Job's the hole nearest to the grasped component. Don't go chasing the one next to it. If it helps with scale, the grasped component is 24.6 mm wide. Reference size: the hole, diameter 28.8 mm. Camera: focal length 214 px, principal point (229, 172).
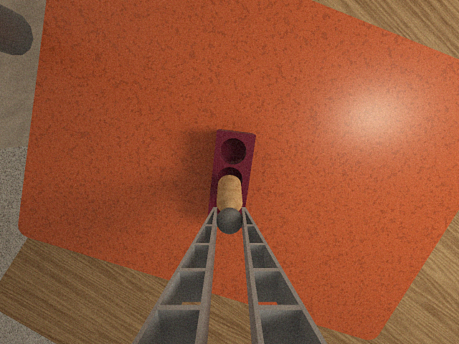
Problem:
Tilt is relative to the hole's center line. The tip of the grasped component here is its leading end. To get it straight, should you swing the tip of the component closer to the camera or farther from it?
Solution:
farther
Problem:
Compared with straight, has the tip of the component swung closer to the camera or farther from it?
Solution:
closer
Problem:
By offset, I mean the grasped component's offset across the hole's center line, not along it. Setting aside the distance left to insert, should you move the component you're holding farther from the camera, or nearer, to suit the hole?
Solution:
Nearer
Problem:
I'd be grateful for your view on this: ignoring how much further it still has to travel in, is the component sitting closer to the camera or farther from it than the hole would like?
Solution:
farther
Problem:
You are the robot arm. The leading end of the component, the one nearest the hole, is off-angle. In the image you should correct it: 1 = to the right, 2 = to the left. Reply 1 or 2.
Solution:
1
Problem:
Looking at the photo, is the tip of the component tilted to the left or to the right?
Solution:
To the left.
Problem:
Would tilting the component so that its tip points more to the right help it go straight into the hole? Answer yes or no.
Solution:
yes
